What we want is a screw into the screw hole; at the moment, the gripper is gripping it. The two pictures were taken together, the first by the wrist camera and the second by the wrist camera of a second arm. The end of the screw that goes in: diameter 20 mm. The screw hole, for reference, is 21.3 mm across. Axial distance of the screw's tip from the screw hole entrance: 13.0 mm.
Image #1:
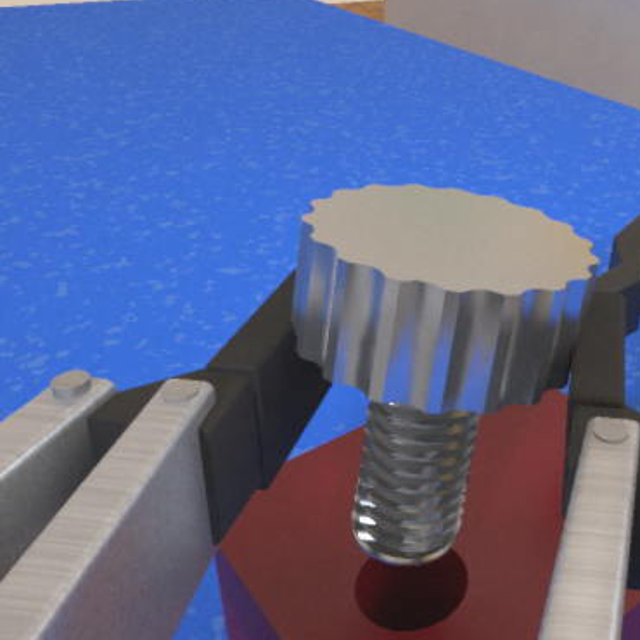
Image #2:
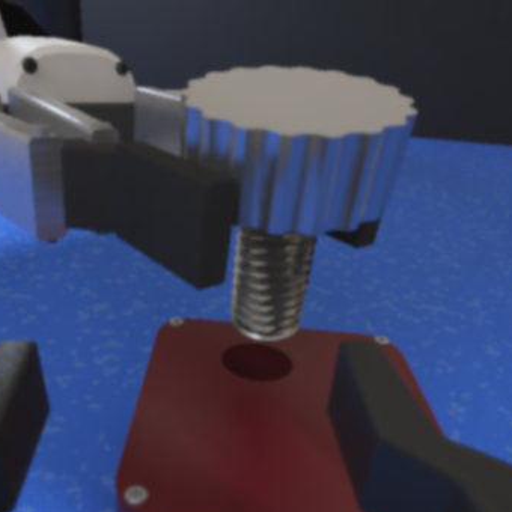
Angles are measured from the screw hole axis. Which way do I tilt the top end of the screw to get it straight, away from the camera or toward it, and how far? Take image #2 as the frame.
Away from the camera, 11 degrees
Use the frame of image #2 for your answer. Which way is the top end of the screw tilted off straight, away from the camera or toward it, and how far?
Toward the camera, 11 degrees
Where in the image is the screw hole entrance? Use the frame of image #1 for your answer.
(412, 582)
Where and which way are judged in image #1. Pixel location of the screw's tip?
(404, 529)
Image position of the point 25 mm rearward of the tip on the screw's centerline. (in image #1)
(424, 411)
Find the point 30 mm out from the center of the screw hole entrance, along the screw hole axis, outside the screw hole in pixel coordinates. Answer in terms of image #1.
(407, 455)
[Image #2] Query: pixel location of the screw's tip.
(264, 321)
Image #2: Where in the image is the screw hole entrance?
(256, 361)
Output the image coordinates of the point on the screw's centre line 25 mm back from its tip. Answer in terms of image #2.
(275, 242)
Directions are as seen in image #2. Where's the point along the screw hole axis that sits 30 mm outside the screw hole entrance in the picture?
(271, 265)
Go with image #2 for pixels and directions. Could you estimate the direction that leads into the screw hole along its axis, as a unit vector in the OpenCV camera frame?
[-0.06, 0.85, 0.53]
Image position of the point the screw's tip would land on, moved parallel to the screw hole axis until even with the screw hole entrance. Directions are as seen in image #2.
(259, 360)
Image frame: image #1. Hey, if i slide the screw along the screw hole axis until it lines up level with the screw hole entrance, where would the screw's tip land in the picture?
(406, 582)
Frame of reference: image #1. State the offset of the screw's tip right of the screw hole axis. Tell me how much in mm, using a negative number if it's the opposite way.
-1.0
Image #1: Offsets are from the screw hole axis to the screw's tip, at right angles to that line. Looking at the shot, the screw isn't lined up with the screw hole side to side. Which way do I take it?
Right
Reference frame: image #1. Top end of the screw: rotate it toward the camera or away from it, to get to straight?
Toward
